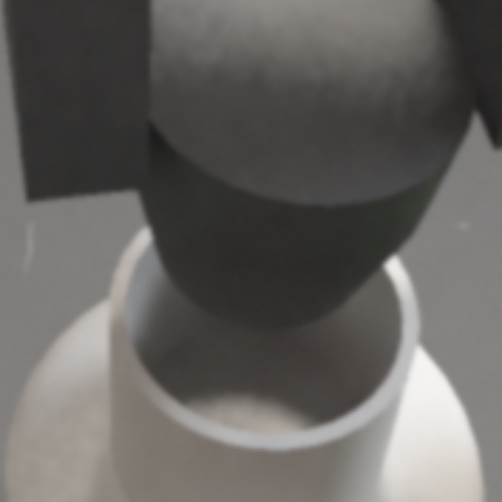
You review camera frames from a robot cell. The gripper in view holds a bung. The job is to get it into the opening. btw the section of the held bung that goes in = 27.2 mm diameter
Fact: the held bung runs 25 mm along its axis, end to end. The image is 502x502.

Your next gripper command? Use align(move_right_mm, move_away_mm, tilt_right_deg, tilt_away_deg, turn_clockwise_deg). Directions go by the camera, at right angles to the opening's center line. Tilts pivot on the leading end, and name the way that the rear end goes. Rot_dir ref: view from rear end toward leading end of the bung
align(1.1, -2.9, -4, 2, 0)
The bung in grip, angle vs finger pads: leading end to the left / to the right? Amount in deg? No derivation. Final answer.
3° left
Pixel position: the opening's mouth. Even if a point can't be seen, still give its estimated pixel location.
(263, 308)
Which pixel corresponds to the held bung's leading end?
(261, 234)
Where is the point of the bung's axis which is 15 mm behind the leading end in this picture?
(284, 137)
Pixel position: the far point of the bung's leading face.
(272, 149)
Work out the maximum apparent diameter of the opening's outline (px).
279
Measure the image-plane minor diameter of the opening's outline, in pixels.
231
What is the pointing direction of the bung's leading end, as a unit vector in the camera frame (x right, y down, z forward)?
[-0.06, 0.66, 0.75]
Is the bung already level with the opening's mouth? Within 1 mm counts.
no
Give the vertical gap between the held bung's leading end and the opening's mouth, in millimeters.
8.1
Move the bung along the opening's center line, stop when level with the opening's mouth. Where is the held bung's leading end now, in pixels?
(255, 282)
